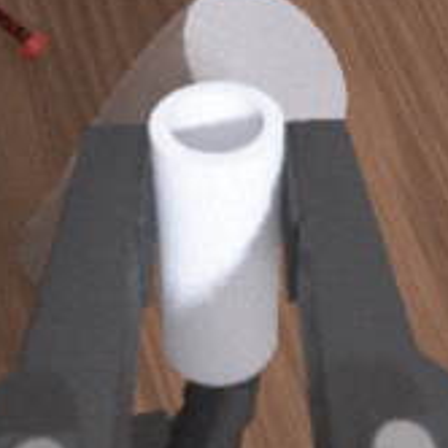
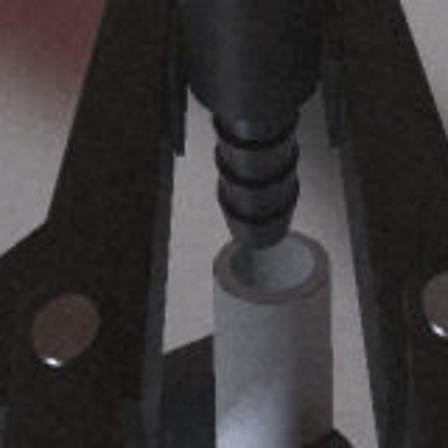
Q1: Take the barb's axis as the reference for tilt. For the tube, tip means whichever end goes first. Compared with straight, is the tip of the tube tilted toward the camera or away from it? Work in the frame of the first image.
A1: The tip is tilted 17° away from the camera.
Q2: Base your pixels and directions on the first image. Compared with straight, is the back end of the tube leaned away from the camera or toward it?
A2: Toward the camera
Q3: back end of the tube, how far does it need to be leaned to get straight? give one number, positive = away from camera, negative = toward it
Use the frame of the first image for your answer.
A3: +17°
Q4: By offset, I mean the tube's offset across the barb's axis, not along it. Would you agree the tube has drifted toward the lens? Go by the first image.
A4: Yes
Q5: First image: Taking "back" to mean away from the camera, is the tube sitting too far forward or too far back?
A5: too far forward
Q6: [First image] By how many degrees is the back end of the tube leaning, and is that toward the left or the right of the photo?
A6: 14°, toward the left.
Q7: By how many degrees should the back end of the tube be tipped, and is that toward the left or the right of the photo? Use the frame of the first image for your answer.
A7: 14°, toward the right.
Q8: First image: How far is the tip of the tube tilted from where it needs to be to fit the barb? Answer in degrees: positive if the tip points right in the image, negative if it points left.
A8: +14°
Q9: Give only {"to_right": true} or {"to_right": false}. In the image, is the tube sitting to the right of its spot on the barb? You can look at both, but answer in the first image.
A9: {"to_right": false}
